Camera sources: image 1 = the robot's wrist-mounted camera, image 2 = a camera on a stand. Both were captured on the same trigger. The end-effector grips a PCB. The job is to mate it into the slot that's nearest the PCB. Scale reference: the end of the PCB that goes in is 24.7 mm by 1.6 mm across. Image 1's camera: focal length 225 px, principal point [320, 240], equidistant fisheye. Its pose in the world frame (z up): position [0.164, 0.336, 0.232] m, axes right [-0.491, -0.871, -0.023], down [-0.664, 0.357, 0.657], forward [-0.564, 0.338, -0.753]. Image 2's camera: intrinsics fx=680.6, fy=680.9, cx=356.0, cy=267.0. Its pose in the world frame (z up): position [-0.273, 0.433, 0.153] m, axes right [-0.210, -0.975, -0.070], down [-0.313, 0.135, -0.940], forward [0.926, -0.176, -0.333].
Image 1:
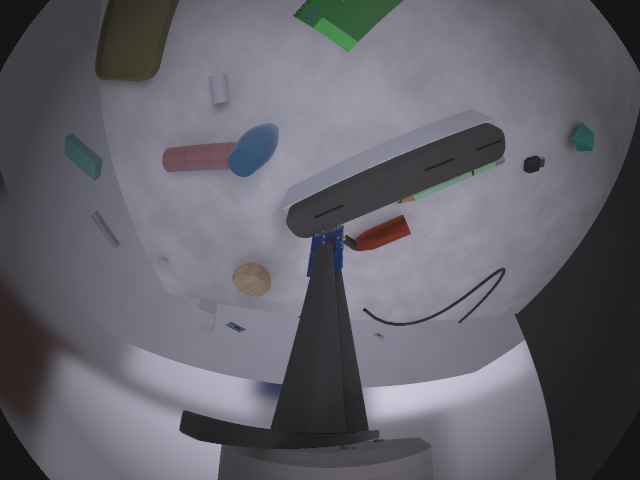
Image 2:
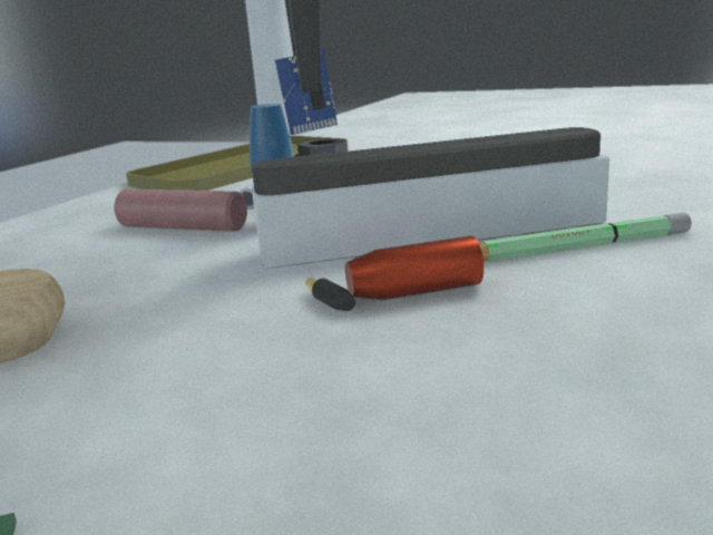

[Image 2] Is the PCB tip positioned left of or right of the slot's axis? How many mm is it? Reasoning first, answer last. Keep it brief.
Tip at [314, 129], slot at [320, 157]
Gap along the axis ≈ 15.3 mm
Pushed straight in, it lands at [316, 159]
Its miss has a component of 4.1 px left
Scale that way ≈ 1.92 px/mm
Offset = 4.1 / 1.92 = 2.1 mm
Answer: 2.1 mm left
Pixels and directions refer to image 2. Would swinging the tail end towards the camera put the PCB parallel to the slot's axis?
no
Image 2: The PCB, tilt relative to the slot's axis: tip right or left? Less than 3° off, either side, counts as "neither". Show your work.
Tip at [314, 129]
10 mm back along its center line: [310, 110]
If it were straight, that would be at [312, 109]
The difference has a component of 2.0 px left
At about 1.99 px/mm, that's 2.0 / 1.99 = 1.0 mm
Its tail end leans asin(1.0 / 10) = 6° that way, so its tip points right
Answer: right
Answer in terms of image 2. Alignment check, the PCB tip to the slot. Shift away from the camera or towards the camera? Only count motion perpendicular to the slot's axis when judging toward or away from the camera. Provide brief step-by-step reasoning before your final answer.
Image 2: tip at [314, 129], slot at [320, 157]
Image 1: tip at [327, 230], slot at [328, 211]
Let g be the gap along the axis, d the offset away from image 2's camera, and s the offset to the right in image 2
s ≈ -2.1 mm
In image 2 it looks 14.1 mm out along the axis: 0.98 g + 0.18 d = 14.1
In image 1 it looks 13.1 mm out along the axis: 0.56 g - 0.78 d - 0.28 s = 13.1
Solving: g = 15.3 mm, d = -5.0 mm
Answer: away
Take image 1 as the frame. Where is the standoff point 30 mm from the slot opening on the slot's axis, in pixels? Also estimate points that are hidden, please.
[328, 237]
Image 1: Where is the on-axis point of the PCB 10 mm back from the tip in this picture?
[326, 240]
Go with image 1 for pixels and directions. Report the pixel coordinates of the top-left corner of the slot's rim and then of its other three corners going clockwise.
[313, 217], [342, 204], [343, 206], [314, 219]
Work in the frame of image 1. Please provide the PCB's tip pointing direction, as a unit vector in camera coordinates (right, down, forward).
[0.09, -0.74, 0.67]
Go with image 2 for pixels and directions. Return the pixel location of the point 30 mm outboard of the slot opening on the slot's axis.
[315, 98]
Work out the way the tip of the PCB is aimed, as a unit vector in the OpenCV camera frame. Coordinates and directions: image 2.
[0.17, 0.90, 0.41]
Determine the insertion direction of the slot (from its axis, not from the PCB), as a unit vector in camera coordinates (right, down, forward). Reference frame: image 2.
[0.07, 0.94, 0.33]
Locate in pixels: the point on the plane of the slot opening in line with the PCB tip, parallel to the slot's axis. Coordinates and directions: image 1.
[327, 217]
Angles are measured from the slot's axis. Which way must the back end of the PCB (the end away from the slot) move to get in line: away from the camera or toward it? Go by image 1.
Toward it
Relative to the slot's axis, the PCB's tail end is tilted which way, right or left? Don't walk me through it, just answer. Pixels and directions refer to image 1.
left
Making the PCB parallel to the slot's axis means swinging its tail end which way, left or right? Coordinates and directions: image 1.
right
